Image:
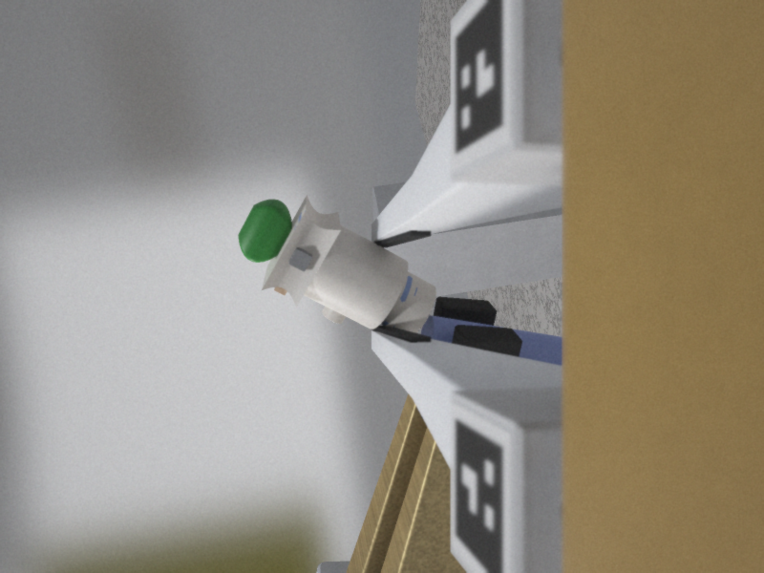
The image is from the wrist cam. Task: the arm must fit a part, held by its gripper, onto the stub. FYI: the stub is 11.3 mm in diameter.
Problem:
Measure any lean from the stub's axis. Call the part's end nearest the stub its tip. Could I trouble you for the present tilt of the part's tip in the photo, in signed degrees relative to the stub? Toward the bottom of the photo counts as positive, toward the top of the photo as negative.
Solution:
+17°
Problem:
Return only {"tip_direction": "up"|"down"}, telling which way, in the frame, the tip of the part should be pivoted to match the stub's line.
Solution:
{"tip_direction": "up"}
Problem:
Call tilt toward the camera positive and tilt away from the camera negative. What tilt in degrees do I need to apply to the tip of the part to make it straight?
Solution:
+2°
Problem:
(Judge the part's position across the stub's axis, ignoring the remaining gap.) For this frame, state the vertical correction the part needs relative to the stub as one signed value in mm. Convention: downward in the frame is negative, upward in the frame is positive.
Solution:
-6.3 mm
